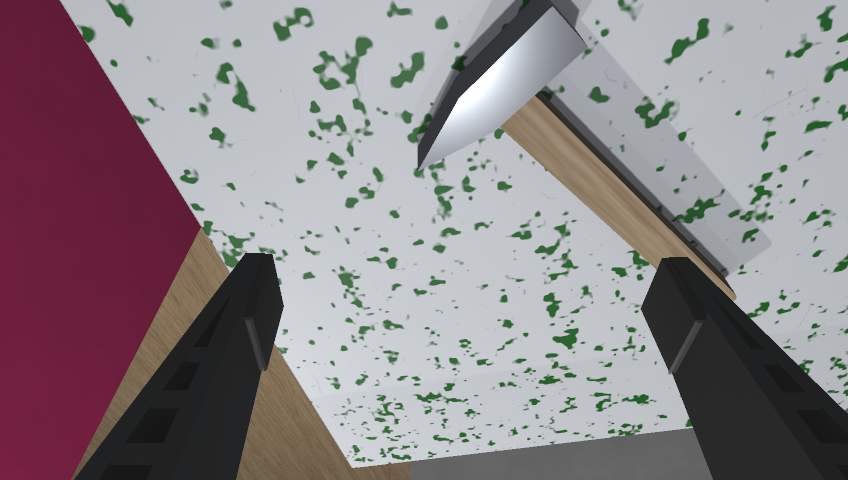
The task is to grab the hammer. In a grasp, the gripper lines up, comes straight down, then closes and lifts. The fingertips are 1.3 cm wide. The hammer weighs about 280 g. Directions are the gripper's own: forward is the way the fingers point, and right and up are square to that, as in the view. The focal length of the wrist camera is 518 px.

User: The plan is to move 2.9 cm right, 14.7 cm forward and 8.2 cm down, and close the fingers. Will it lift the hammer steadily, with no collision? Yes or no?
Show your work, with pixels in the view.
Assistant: Open fingertips: [422, 194] and [556, 196]
Their height above the table: 0.6 cm
Way in: a finger hits the hammer at [576, 196].
Answer: No

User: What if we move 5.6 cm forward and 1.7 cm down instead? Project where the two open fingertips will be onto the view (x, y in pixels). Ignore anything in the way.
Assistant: [326, 184] and [563, 187]

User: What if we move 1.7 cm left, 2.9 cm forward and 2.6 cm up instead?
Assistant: [198, 74] and [552, 80]

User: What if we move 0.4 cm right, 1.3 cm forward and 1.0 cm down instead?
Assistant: [316, 273] and [633, 275]
